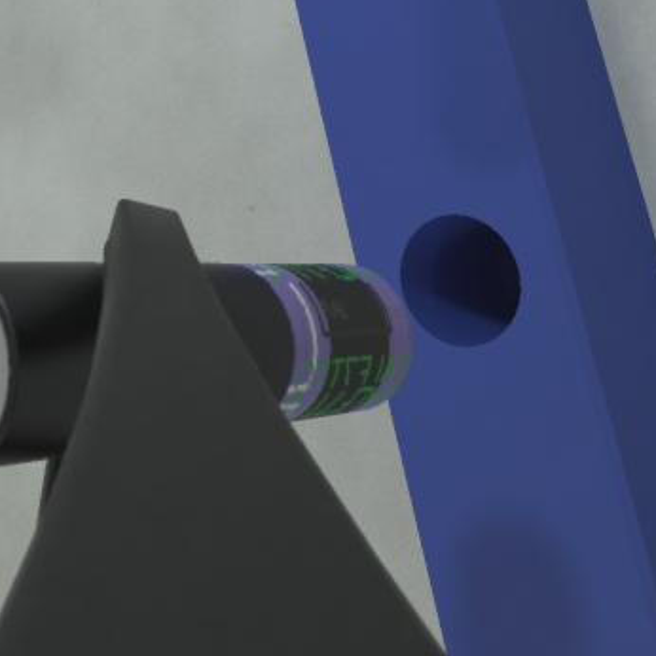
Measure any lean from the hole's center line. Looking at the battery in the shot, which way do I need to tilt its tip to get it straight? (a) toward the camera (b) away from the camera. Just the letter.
a

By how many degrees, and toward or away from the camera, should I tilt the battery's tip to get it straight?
3 degrees, toward the camera.

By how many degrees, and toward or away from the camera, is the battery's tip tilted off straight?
3 degrees, away from the camera.

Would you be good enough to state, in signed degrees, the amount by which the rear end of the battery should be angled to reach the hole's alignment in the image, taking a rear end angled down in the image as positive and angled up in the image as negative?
+4°

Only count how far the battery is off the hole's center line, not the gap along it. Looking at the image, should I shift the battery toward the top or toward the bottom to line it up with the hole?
Shift it toward the top of the image.

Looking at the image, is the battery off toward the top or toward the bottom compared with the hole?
It's off toward the bottom of the image.

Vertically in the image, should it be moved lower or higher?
Higher

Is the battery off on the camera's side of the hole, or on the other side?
the camera's side
